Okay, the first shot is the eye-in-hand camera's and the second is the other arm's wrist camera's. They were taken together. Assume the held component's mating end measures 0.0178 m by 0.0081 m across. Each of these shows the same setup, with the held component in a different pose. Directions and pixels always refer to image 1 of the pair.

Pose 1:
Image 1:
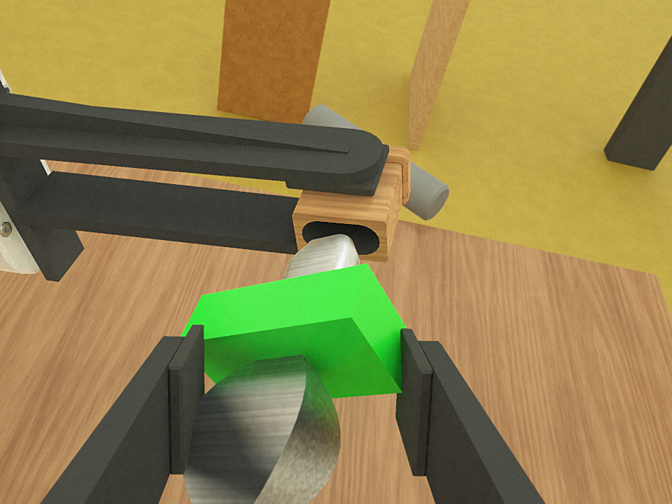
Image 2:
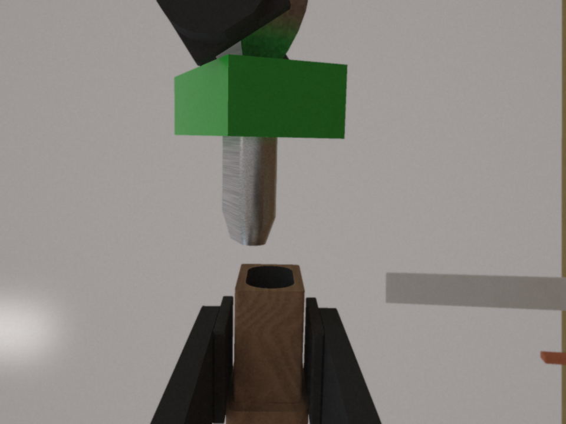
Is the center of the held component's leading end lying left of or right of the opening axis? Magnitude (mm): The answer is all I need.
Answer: Left, 1.7 mm
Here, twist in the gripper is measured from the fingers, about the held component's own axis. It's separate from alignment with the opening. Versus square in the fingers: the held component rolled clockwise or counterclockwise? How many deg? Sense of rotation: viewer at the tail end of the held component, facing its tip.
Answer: Counterclockwise, 31 degrees
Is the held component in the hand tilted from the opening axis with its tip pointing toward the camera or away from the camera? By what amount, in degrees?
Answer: 0 degrees
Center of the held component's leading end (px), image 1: [330, 245]
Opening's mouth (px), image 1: [340, 238]
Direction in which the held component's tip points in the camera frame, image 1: [0.24, -0.69, 0.68]

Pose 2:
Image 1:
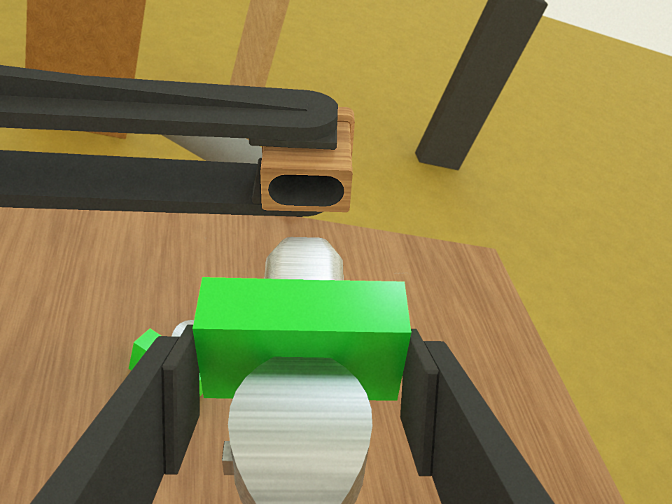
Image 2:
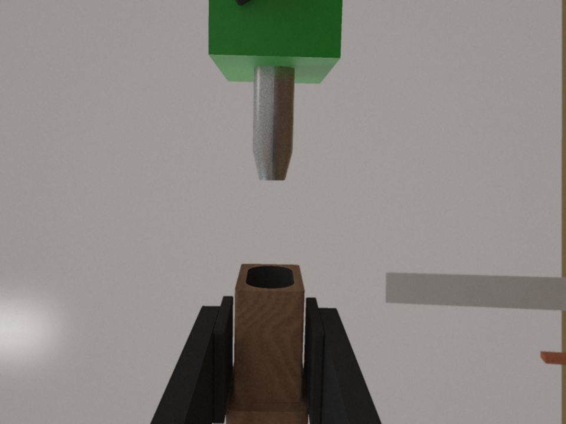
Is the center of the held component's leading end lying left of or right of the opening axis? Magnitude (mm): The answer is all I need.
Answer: 0.0 mm
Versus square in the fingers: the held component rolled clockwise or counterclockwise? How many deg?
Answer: 0 degrees
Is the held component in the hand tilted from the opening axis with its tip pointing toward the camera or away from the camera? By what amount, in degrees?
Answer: 0 degrees
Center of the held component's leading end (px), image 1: [304, 245]
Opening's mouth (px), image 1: [306, 190]
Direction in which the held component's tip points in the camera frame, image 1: [-0.02, -0.69, 0.73]

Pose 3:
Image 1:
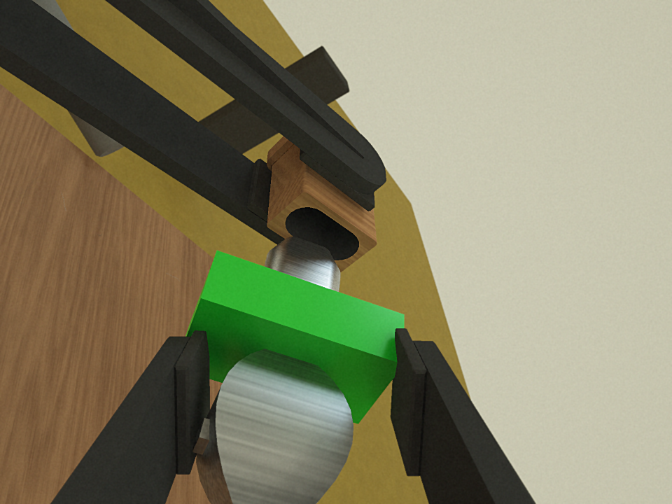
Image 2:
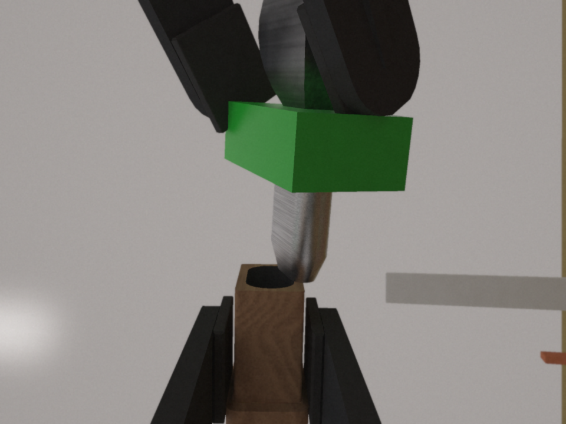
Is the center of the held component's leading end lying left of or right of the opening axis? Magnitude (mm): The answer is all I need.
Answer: Left, 3.8 mm
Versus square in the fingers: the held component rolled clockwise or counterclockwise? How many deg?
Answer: Clockwise, 19 degrees
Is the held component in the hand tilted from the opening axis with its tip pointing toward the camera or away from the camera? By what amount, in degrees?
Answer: Away, 2 degrees
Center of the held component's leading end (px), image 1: [306, 249]
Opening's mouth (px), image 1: [322, 234]
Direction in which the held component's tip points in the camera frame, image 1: [0.08, -0.66, 0.75]
